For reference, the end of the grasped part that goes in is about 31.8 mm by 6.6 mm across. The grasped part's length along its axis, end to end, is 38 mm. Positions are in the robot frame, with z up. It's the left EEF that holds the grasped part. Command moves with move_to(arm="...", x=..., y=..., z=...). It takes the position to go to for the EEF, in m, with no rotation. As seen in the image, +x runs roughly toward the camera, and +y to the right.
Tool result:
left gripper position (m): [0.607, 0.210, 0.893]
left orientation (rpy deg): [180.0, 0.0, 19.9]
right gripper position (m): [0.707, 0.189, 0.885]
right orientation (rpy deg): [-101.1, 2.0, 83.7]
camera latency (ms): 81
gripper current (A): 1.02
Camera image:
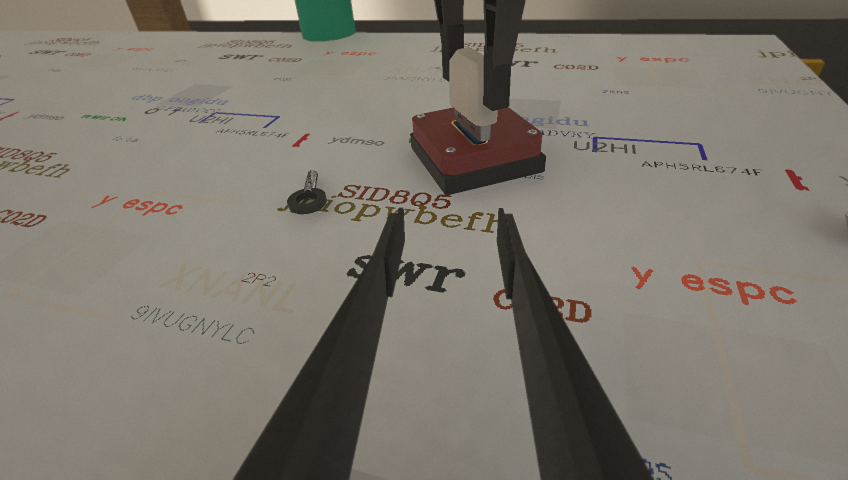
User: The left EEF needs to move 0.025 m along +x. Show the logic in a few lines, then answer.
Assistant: Now at [0.607, 0.210, 0.893]
Move by [0.025, 0.000, 0.000]
x: 0.607 + 0.025 = 0.632
y: 0.210 + 0.000 = 0.210
z: 0.893 + 0.000 = 0.893
Final answer: move_to(arm="left", x=0.632, y=0.210, z=0.893)
